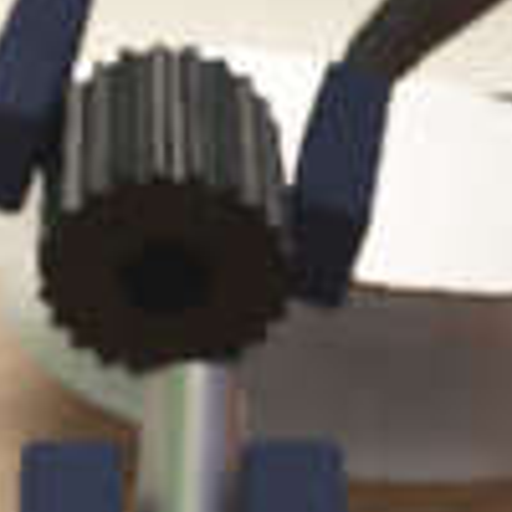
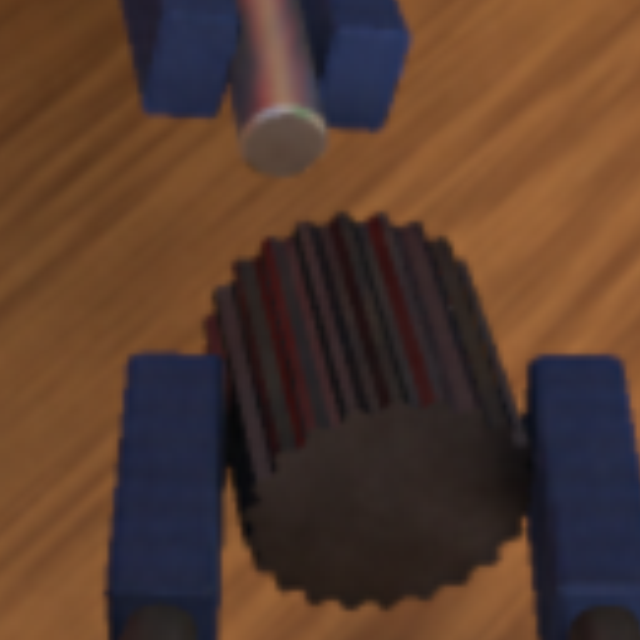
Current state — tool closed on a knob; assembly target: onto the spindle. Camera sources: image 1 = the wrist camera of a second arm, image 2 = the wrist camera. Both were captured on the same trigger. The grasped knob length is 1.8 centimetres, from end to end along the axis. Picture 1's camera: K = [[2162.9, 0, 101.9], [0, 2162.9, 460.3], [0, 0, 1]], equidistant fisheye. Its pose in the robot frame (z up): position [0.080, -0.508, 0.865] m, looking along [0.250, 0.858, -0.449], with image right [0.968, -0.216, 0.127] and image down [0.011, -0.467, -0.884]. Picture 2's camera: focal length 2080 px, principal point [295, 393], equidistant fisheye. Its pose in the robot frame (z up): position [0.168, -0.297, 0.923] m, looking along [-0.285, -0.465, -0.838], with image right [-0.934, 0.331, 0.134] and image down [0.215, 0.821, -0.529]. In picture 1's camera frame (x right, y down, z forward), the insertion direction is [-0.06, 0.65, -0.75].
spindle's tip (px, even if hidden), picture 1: [194, 398]
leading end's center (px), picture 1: [165, 279]
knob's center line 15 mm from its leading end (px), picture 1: [163, 165]
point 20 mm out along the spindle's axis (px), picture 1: [202, 227]
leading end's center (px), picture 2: [340, 320]
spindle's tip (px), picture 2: [284, 145]
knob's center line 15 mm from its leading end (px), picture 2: [383, 475]
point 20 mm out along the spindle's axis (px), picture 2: [318, 326]
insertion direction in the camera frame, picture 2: [-0.12, -0.69, 0.71]
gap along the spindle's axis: 16.5 mm
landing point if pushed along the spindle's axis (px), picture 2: [311, 173]
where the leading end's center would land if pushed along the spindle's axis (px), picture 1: [155, 423]

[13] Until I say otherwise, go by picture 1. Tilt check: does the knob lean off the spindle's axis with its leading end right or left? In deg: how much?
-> right, 2.8°

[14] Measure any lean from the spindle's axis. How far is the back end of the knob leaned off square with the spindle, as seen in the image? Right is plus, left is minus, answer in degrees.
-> -2.8°

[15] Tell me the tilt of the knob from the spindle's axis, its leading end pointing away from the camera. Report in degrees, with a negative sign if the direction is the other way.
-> 0.7

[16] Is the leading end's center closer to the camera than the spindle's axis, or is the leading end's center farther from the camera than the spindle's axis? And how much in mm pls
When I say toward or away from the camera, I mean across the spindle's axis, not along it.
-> farther, 2.4 mm

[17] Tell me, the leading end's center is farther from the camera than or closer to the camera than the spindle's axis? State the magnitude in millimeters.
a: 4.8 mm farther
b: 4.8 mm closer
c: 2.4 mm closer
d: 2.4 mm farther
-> d

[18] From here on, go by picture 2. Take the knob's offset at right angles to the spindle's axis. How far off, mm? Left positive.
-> -1.5 mm

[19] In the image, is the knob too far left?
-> No

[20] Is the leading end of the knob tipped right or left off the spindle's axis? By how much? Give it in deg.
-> left, 2.9°
